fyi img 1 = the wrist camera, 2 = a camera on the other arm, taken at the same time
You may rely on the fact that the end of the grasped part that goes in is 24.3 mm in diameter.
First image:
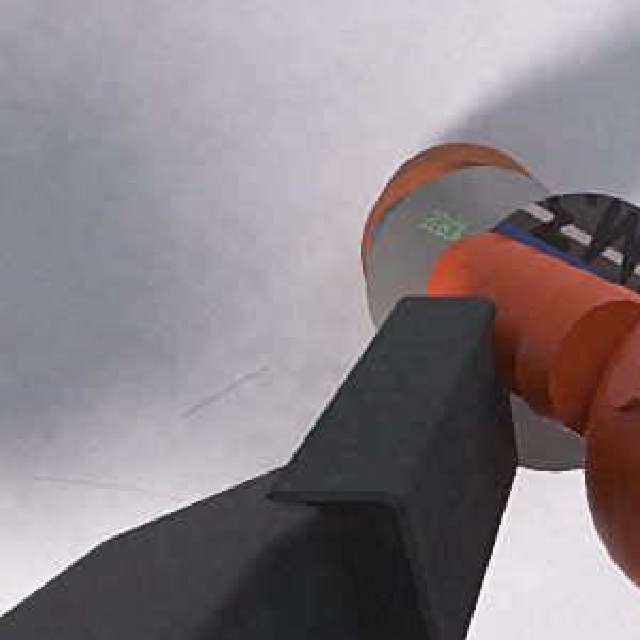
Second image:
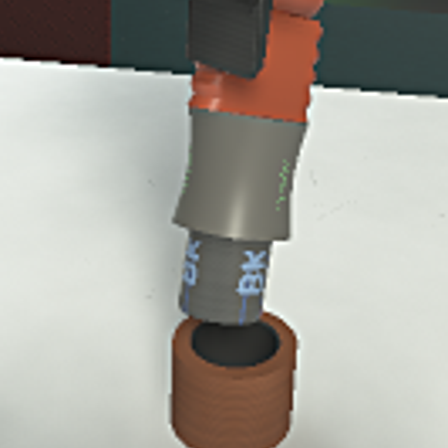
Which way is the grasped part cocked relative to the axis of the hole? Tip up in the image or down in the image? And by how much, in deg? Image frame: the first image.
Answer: down, 2 deg
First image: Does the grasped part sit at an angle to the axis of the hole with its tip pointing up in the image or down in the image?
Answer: down
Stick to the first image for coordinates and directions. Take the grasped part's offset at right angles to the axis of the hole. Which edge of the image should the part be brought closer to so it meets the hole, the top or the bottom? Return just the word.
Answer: bottom
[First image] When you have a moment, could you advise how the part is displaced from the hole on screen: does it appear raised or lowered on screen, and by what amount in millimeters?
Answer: Raised, 3.9 mm
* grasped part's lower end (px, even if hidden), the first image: (437, 255)
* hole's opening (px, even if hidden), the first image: (465, 260)
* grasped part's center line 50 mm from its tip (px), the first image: (555, 324)
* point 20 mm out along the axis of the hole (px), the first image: (463, 289)
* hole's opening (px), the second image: (235, 340)
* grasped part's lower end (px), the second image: (219, 312)
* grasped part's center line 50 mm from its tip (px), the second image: (245, 140)
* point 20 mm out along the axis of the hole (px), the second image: (238, 280)
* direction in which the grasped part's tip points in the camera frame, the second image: [-0.15, 0.99, 0.03]
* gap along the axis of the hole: 10.7 mm
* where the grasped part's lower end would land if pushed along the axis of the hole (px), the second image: (217, 344)
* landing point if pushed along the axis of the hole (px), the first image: (440, 241)
